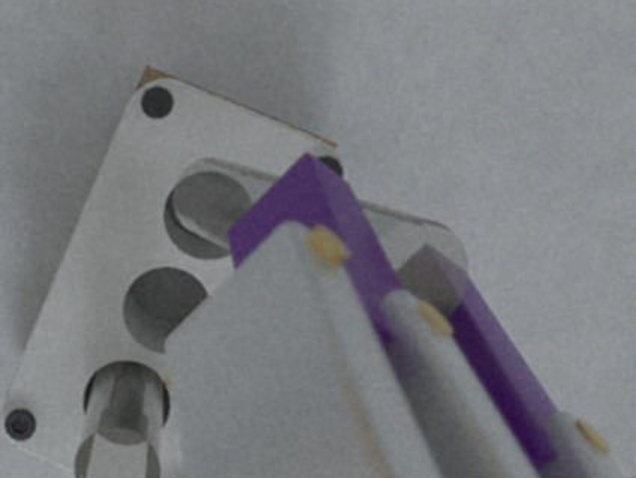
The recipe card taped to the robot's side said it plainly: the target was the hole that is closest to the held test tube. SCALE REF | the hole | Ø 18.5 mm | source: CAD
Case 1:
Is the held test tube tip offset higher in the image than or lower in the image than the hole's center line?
higher
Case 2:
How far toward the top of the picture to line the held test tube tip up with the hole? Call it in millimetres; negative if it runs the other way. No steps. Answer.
-5.6
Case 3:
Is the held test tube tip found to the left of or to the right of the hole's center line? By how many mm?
left, 0.5 mm
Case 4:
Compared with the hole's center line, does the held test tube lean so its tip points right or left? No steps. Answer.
left
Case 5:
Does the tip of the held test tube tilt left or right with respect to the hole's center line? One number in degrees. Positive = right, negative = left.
-20
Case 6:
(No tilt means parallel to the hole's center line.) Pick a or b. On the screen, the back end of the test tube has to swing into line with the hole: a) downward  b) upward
b
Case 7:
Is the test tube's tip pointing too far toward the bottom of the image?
No
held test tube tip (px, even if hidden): (208, 195)
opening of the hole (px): (208, 215)
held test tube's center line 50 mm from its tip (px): (333, 244)
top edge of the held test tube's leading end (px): (209, 160)
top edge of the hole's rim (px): (209, 171)
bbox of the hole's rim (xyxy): [163, 171, 254, 260]
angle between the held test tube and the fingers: 23°
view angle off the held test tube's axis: 24°
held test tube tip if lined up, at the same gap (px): (210, 224)
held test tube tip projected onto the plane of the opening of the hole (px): (206, 188)
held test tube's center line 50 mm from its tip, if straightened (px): (218, 233)
